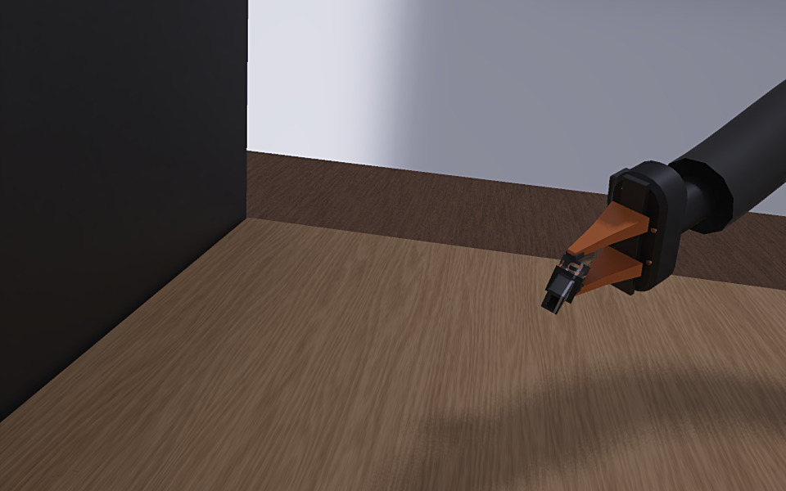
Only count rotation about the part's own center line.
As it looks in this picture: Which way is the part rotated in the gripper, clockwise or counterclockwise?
clockwise
